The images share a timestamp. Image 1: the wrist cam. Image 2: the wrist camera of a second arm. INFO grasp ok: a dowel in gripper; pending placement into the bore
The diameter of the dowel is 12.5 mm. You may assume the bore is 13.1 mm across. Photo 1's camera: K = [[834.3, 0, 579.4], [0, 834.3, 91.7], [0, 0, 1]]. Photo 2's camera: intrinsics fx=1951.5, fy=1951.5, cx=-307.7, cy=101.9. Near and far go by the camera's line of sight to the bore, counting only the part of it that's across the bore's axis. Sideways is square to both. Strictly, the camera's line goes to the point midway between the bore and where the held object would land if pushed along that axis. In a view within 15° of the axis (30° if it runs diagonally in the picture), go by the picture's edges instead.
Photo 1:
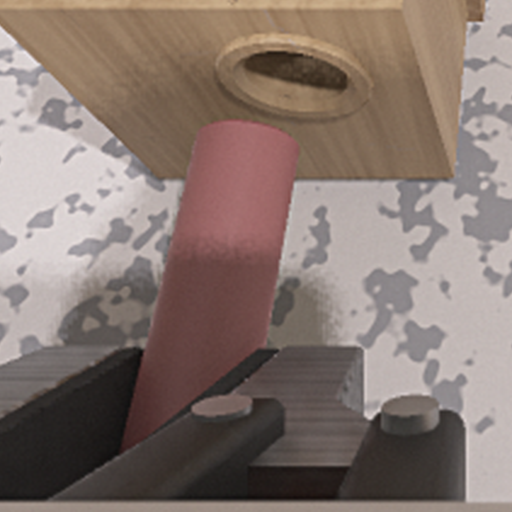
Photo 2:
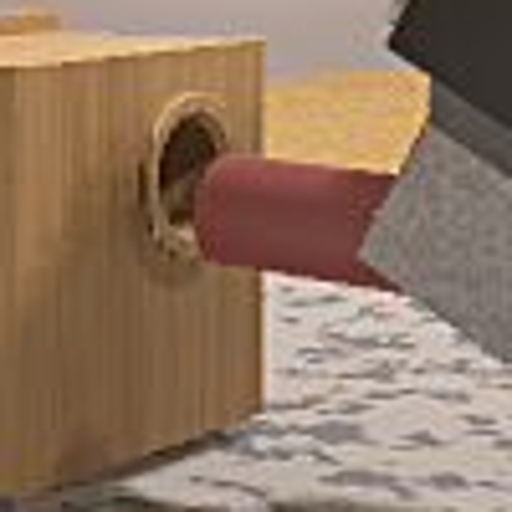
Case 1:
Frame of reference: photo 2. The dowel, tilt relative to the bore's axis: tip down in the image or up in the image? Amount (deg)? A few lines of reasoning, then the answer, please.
Tip at (220, 208)
10 mm back along its center line: (300, 219)
If it were straight, that would be at (300, 217)
The difference has a component of 2.8 px down in the image
At about 9.17 px/mm, that's 2.8 / 9.17 = 0.3 mm
Its rear end leans asin(0.3 / 10) = 2° that way, so its tip points up in the image
So: 2° up

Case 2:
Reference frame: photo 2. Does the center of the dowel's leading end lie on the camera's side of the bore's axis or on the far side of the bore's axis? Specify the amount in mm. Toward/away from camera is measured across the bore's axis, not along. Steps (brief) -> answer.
Photo 2: tip at (220, 208), bore at (195, 175)
Photo 1: tip at (249, 139), bore at (295, 83)
Let g be the gap along the axis, d the offset away from photo 2's camera, and s the offset downward in photo 2
s ≈ 3.5 mm
In photo 2 it looks 3.0 mm out along the axis: 0.84 g + 0.54 d = 3.0
In photo 1 it looks -4.0 mm across the axis (right is positive): 0.98 d + 0.21 s = -4.0
Solving: g = 6.7 mm, d = -4.8 mm
So: 4.8 mm to the camera's side

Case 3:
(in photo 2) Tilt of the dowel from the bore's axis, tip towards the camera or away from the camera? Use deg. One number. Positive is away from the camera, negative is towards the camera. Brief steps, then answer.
If it were straight, the dowel would be seen about 58° from end-on
It's seen about 58° from end-on
Its rear end leans 58 - 58 = 0°
So: 0
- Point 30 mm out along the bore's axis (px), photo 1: (248, 313)
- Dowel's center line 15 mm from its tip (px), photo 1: (226, 252)
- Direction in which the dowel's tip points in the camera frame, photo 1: [0.00, -0.88, 0.48]
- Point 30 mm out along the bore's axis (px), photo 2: (440, 198)
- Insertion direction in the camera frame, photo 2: [-0.67, -0.05, 0.74]
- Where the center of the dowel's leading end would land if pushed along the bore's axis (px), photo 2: (169, 203)
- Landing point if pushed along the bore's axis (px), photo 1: (260, 93)

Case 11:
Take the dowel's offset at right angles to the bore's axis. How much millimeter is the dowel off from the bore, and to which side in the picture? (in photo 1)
3.9 mm to the left

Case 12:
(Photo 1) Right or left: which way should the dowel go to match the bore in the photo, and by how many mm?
Right, 3.9 mm
